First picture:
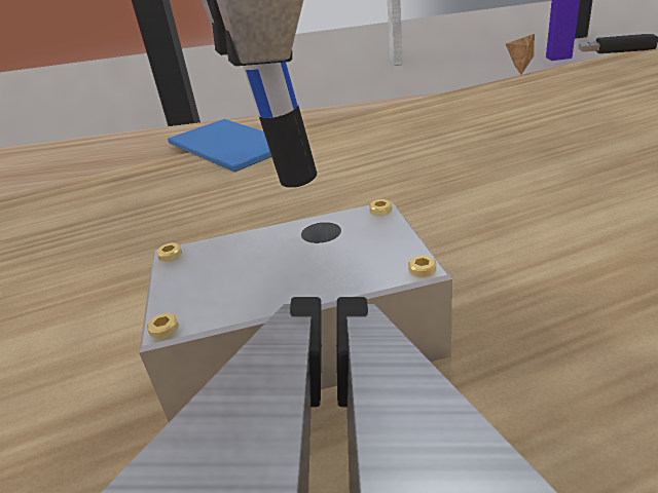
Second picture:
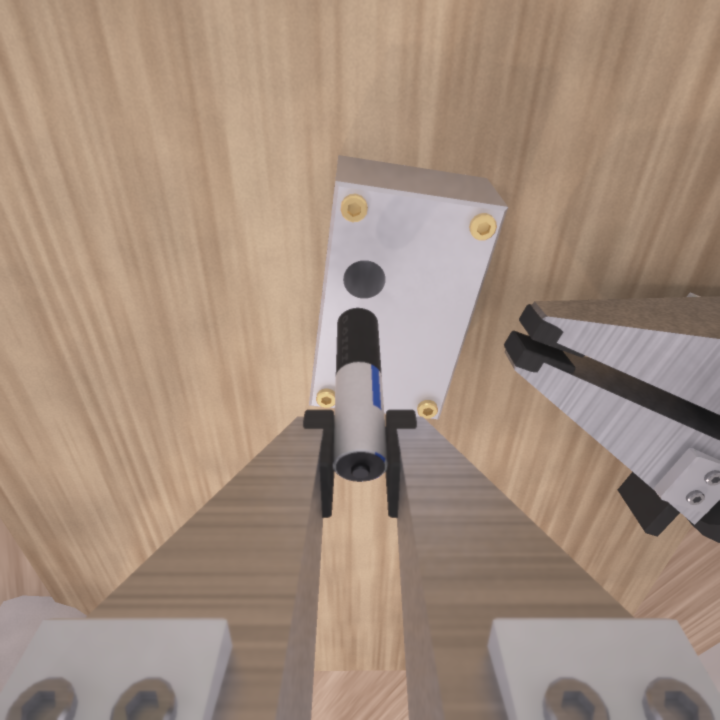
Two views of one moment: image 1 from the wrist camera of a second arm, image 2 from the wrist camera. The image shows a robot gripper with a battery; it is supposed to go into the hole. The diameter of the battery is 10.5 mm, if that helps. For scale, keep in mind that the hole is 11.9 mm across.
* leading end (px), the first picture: (298, 178)
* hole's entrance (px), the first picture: (321, 232)
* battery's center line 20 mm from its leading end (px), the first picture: (278, 109)
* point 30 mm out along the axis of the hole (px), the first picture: (306, 133)
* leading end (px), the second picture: (357, 323)
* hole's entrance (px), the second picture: (364, 279)
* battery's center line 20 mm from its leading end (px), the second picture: (358, 378)
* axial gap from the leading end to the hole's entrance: 17 mm
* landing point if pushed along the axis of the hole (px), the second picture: (357, 291)
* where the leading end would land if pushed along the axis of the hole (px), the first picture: (307, 232)

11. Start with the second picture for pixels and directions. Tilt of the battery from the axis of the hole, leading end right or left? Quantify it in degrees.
0 degrees

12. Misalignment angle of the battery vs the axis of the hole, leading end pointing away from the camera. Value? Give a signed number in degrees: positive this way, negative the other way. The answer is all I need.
-7

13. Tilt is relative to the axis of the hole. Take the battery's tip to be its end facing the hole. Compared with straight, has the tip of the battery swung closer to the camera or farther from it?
closer

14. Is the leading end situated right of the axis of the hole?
no

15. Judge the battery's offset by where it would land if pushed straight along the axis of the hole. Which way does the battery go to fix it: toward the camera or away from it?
Toward the camera, 3 mm.

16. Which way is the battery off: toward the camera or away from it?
Away from the camera, 3 mm.
